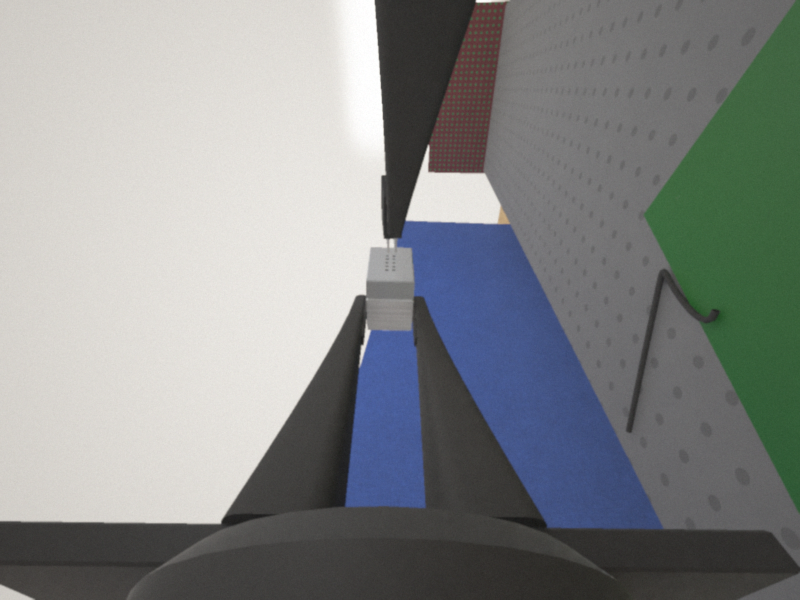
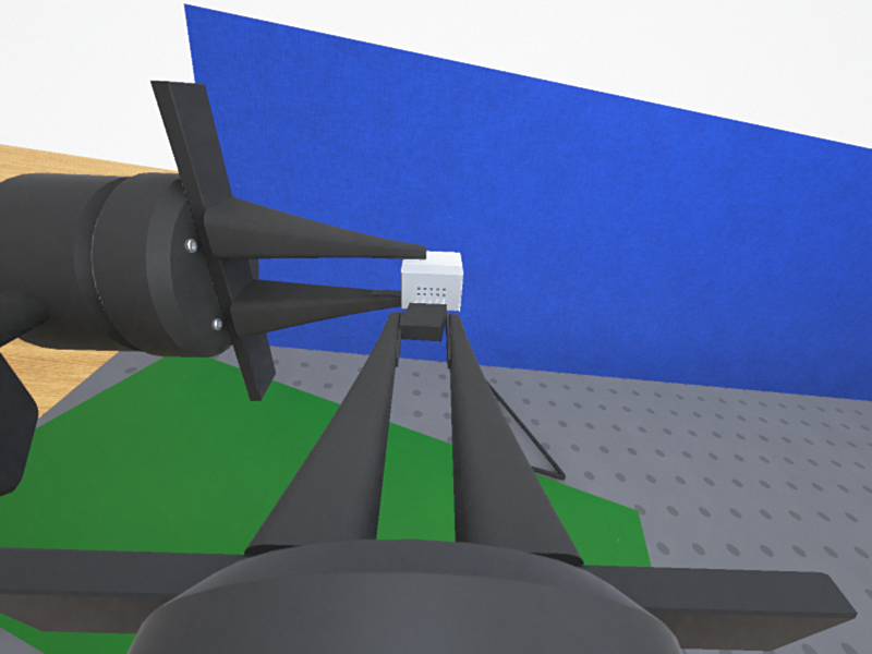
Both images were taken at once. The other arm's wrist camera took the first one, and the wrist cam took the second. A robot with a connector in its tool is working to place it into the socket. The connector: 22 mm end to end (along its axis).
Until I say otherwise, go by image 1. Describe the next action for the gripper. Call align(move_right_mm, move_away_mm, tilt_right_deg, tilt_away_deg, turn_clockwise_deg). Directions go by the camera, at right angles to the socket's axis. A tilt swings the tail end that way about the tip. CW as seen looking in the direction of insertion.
align(0.1, -0.1, 0, 9, 5)

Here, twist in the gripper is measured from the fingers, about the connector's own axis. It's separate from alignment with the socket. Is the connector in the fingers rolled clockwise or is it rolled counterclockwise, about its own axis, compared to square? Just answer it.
Counterclockwise
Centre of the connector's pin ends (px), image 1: (390, 243)
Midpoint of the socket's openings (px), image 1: (390, 262)
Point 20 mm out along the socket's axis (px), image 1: (391, 211)
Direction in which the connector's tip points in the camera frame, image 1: [-0.02, 0.70, 0.72]
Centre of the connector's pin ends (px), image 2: (431, 301)
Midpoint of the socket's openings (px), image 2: (431, 292)
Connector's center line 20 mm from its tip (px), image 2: (421, 329)
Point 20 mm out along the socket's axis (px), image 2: (431, 318)
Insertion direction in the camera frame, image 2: [0.01, -0.53, 0.85]
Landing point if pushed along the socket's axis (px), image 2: (431, 292)
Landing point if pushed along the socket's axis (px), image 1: (390, 262)

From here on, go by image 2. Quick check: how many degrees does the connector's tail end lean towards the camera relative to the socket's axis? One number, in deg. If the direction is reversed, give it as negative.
0.6
